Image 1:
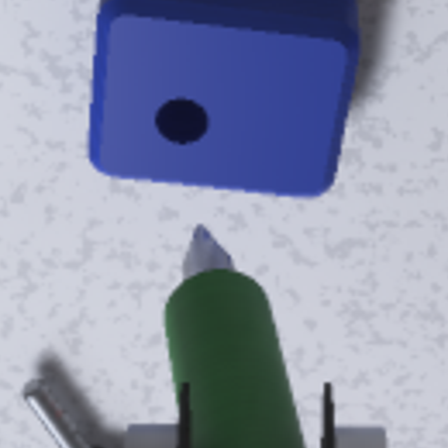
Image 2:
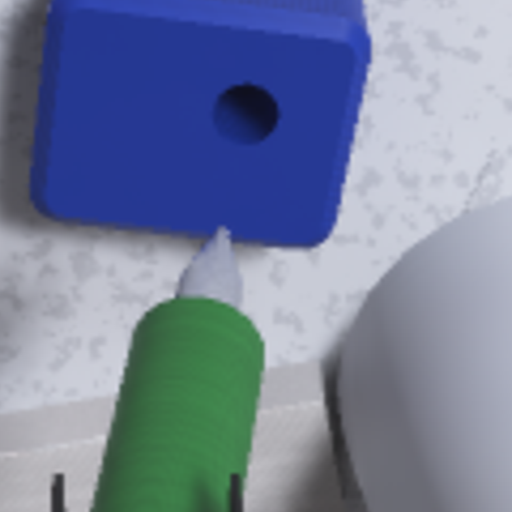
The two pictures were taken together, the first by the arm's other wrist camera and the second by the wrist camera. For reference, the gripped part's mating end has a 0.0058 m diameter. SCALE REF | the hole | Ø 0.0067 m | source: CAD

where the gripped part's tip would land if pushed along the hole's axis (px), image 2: [216, 117]
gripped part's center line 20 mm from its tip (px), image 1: [219, 325]
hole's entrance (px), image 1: [181, 121]
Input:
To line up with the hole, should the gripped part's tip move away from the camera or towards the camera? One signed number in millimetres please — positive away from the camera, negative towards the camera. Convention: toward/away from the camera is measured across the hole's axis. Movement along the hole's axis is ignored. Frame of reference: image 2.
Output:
-0.1
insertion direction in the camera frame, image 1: [0.00, -0.68, 0.73]
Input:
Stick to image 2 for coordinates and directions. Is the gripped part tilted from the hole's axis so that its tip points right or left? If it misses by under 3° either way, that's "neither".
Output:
right
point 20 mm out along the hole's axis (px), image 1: [175, 215]
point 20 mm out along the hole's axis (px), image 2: [252, 212]
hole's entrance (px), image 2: [245, 114]
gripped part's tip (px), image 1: [199, 227]
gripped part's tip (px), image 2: [222, 230]
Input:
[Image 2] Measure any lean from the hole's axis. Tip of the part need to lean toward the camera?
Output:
No
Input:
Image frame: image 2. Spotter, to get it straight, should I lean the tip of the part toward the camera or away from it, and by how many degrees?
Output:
Away from the camera, 4.6°
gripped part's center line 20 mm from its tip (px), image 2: [195, 365]
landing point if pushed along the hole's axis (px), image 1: [204, 119]
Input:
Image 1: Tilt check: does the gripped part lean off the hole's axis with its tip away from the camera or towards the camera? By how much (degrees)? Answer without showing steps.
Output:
5.8° away
